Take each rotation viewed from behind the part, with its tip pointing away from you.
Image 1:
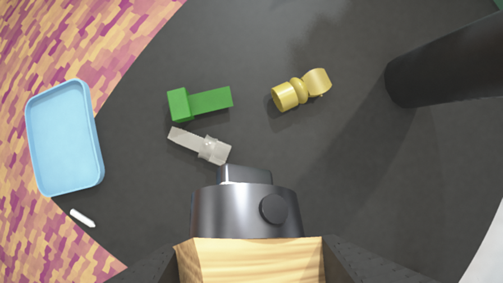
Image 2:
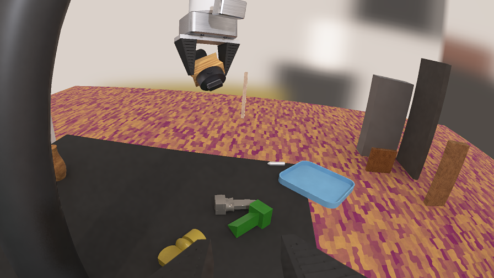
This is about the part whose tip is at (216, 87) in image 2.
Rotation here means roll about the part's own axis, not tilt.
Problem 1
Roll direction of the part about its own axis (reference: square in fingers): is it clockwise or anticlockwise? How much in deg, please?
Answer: 30.1° clockwise
